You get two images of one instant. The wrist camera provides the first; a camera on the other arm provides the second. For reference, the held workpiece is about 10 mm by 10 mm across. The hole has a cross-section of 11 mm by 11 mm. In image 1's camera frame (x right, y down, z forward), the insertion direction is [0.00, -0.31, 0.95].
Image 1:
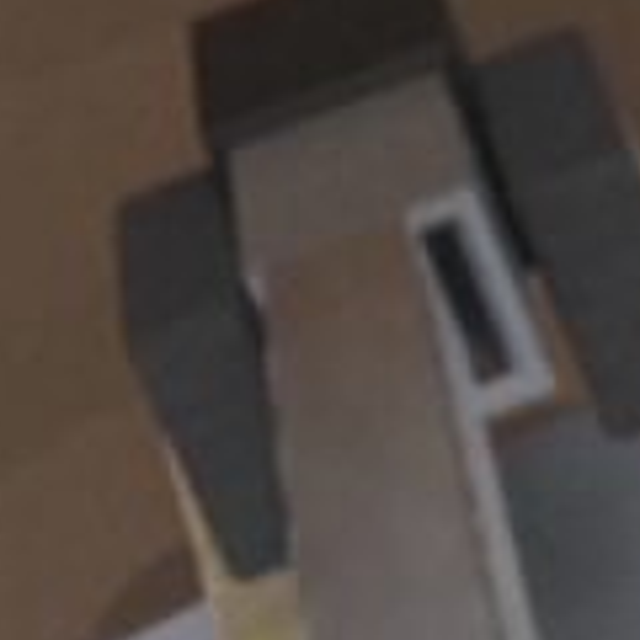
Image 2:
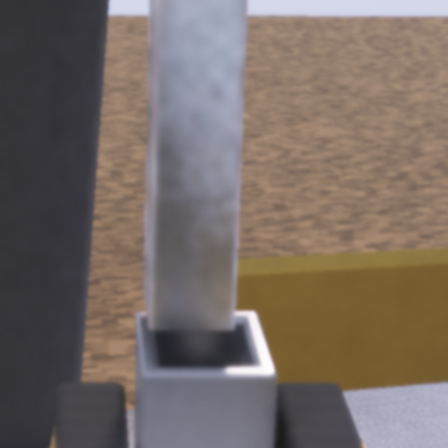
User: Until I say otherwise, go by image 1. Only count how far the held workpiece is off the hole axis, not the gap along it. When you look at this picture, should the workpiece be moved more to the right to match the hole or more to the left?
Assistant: right
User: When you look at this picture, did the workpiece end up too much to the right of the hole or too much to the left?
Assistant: left
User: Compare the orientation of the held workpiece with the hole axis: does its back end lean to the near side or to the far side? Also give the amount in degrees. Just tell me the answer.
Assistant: near side, 1 degree
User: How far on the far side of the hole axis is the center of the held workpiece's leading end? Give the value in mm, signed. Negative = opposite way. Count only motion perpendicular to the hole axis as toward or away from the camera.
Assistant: -3
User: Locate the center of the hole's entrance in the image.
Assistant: [401, 334]
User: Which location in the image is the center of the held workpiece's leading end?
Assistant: [361, 310]
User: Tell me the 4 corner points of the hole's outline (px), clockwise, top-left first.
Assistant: [285, 290], [452, 226], [516, 378], [350, 441]
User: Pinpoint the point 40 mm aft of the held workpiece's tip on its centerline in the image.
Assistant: [417, 616]
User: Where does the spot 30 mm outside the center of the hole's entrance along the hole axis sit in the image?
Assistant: [448, 559]
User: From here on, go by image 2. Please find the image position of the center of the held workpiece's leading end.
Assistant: [188, 310]
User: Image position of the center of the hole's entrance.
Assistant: [202, 340]
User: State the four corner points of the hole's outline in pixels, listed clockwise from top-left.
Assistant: [153, 318], [243, 318], [256, 365], [159, 364]
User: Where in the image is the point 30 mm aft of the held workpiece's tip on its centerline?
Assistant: [194, 68]
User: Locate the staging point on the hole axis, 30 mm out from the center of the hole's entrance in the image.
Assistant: [211, 97]
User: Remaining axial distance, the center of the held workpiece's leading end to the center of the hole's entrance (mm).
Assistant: 2 mm
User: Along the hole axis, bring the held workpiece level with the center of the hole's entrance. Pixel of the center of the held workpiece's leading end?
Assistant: [187, 326]
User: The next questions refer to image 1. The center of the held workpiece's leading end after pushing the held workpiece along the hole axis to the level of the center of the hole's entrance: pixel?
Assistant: [358, 296]
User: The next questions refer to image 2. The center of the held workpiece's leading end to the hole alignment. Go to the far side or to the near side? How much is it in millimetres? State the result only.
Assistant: near side, 3 mm
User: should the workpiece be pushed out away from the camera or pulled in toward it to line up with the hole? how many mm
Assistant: pulled in toward the camera, 3 mm
